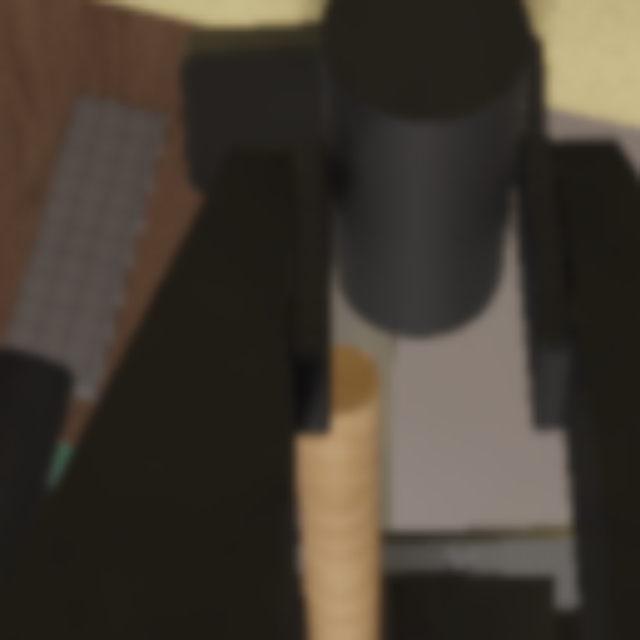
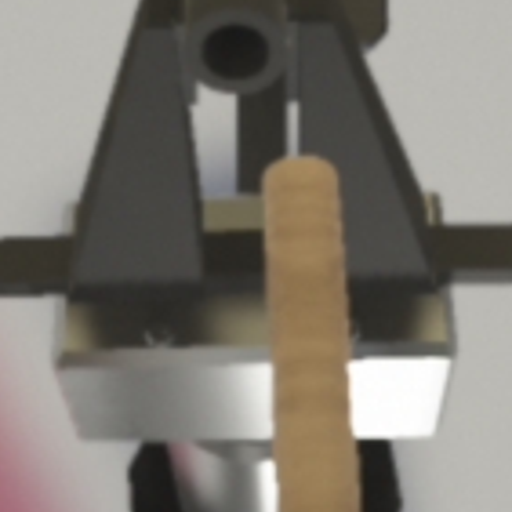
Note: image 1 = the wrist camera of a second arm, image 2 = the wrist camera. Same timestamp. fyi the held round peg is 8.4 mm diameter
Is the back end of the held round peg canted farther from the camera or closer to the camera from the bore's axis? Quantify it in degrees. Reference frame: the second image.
farther, 12 degrees
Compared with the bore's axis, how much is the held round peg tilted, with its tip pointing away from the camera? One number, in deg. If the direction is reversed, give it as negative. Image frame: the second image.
-12
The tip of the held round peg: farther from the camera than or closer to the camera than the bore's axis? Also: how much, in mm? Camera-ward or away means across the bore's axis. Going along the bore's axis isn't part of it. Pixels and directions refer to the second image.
closer, 0.7 mm
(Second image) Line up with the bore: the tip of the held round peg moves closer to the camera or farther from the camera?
farther
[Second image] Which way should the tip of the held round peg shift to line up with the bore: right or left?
left
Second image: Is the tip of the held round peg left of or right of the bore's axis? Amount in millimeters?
right, 7.4 mm
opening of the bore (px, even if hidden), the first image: (418, 261)
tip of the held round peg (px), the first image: (335, 377)
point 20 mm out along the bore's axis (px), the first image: (415, 358)
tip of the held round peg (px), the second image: (300, 176)
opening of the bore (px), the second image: (235, 52)
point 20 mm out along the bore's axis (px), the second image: (235, 149)
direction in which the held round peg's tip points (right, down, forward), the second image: [0.00, -0.85, 0.53]
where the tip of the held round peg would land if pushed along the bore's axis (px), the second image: (292, 46)
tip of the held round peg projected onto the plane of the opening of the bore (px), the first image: (326, 256)
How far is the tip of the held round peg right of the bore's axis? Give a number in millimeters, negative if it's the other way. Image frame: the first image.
-7.4
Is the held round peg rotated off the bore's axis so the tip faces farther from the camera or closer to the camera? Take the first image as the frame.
farther
